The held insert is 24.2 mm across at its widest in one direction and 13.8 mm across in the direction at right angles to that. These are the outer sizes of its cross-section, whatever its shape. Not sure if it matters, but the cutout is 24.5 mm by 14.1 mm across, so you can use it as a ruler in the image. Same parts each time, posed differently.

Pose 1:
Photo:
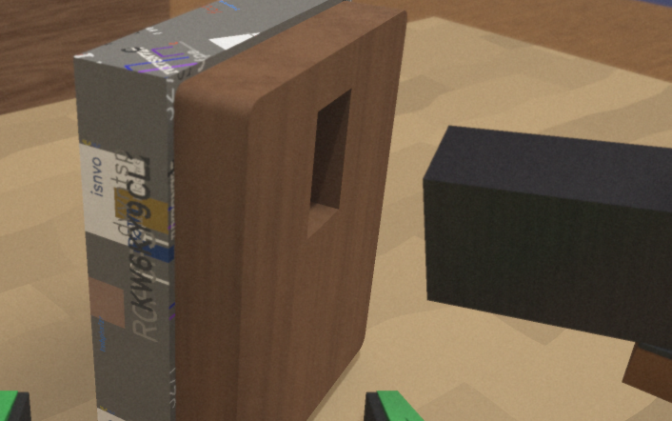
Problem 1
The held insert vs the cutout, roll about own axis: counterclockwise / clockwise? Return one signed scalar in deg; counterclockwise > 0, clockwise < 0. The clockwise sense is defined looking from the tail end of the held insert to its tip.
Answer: +14
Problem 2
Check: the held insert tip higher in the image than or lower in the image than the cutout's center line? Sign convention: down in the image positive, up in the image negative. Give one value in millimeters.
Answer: +3.5
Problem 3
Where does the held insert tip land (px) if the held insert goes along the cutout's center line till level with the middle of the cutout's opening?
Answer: (303, 178)
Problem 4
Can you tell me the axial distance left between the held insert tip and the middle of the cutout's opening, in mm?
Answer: 23.2

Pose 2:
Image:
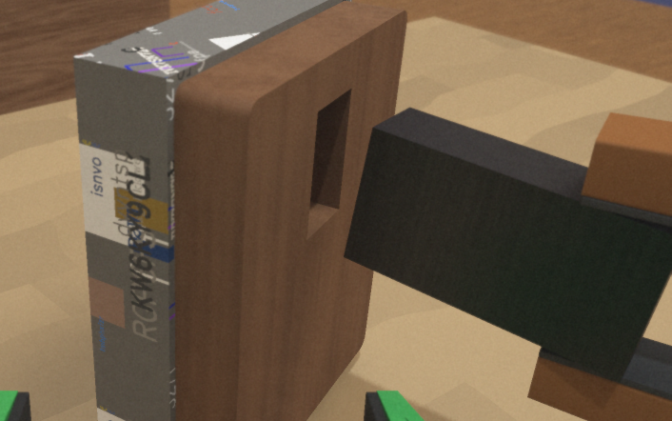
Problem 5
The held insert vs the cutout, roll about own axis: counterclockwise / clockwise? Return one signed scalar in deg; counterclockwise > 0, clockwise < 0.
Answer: -3
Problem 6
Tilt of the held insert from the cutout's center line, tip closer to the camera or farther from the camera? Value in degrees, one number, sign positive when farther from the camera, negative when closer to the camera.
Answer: +3
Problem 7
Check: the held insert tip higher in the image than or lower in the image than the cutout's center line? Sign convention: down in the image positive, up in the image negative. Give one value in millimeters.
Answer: +1.0
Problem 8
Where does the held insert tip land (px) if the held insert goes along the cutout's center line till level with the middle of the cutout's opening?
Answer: (323, 168)
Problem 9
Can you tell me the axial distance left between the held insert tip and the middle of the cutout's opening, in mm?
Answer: 9.9

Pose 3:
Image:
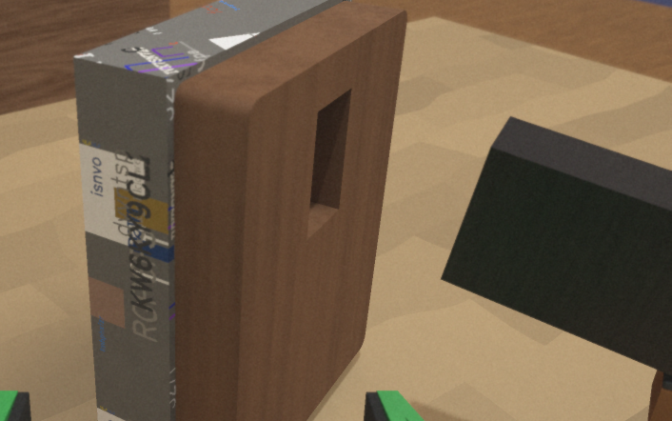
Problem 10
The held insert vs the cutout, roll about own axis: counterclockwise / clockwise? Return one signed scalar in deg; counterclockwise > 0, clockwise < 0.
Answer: 0
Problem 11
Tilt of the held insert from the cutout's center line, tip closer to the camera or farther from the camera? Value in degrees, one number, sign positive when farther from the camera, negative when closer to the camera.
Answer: -6
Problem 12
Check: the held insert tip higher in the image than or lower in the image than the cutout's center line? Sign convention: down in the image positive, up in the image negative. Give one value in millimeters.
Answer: -0.5
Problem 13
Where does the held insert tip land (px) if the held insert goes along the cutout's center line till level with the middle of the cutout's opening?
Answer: (320, 159)
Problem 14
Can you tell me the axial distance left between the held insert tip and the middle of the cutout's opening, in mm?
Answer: 27.0

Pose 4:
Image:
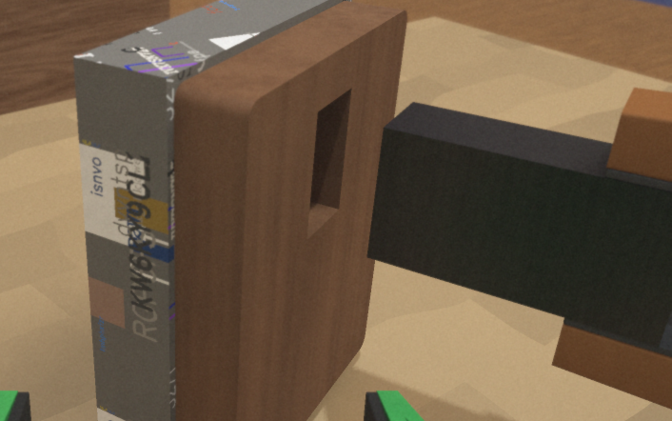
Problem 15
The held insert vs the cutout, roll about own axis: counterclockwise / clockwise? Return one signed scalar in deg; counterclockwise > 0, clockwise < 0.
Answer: 0
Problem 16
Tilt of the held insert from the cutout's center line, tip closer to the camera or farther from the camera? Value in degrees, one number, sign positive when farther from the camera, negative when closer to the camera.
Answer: 0
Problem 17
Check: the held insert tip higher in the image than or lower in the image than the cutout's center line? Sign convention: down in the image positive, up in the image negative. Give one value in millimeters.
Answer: 0.0
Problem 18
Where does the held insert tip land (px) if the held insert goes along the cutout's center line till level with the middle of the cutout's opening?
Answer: (329, 164)
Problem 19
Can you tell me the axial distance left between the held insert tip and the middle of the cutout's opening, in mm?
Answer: 11.4

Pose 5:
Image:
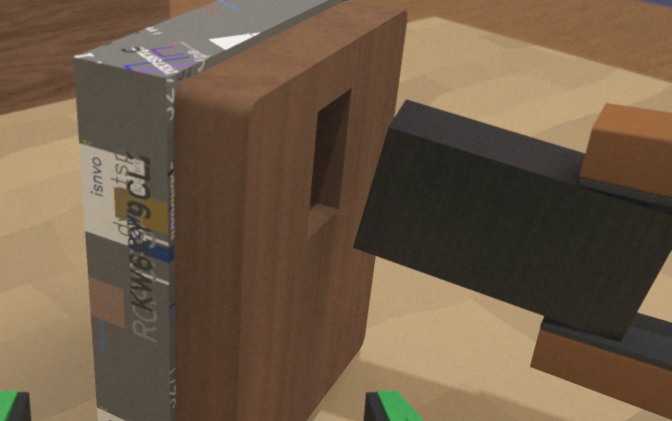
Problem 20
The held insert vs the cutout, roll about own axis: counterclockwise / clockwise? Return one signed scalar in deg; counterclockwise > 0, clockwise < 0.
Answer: 0
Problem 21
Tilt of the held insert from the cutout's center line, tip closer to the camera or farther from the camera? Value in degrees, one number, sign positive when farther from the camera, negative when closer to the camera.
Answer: -11
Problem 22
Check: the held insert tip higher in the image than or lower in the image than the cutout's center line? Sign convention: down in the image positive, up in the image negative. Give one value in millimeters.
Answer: -0.6
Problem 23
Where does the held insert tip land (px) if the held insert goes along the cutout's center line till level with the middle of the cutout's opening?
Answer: (336, 163)
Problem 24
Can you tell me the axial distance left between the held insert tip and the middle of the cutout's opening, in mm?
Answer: 8.3

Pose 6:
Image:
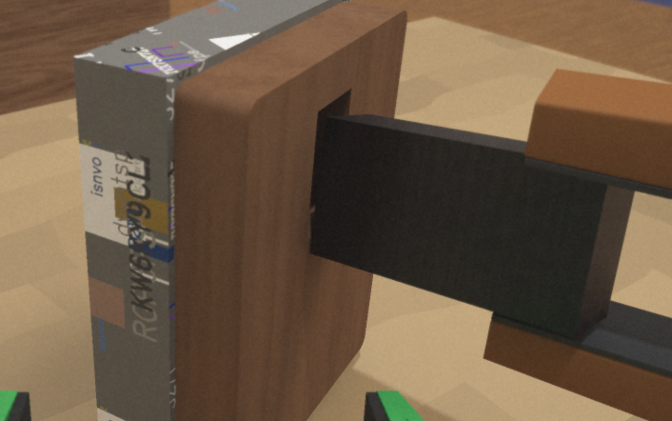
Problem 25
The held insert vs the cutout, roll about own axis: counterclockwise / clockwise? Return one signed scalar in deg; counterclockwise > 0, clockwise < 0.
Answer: -14
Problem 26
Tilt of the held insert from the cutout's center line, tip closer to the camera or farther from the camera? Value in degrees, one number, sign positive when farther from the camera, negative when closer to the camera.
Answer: +13
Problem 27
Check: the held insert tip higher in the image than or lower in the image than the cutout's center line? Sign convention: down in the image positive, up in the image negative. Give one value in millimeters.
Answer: +2.7
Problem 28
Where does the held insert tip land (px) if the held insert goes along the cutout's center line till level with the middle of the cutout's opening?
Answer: (327, 179)
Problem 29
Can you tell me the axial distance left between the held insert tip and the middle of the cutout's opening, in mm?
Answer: 2.5

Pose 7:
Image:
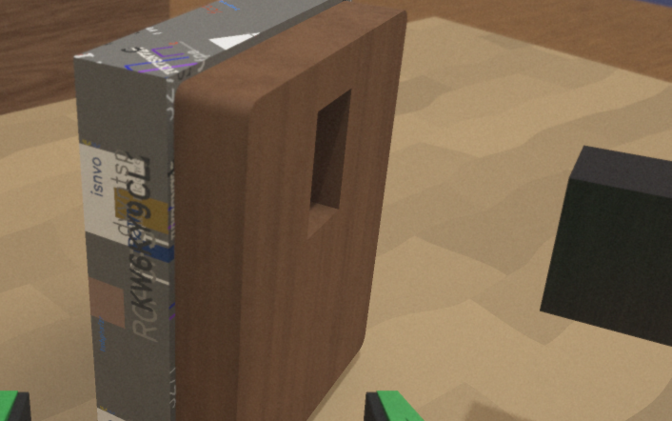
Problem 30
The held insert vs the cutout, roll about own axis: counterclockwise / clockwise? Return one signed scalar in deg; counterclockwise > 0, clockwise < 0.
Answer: +1
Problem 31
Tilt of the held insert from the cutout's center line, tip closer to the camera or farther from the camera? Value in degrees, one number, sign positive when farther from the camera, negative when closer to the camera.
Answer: -1
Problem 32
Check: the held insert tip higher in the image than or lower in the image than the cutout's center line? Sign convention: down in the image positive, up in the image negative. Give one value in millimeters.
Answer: +0.7
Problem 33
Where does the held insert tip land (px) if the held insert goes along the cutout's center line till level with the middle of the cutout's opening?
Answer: (338, 170)
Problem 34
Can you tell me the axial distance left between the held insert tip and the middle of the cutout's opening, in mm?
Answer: 39.6

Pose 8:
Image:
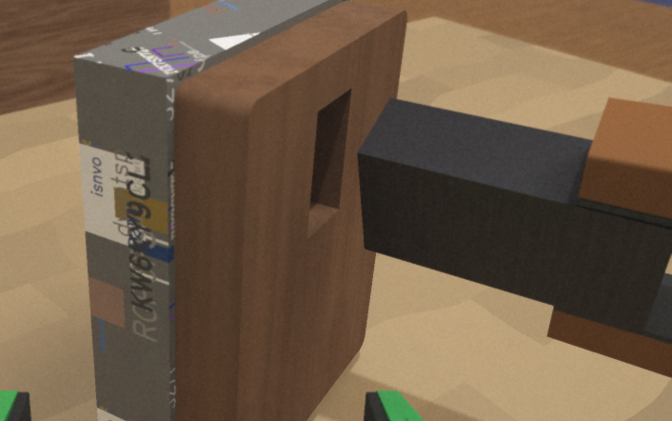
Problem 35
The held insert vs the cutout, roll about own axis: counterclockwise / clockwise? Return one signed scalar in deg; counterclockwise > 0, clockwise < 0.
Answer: +22
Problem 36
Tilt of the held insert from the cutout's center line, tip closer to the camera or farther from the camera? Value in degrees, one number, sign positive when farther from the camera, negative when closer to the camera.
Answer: 0
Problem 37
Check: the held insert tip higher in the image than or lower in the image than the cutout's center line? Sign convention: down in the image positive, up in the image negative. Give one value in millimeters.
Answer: -0.1
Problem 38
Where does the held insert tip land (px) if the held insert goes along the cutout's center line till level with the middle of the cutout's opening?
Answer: (329, 163)
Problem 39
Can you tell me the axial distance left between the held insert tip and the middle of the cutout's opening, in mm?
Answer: 9.1
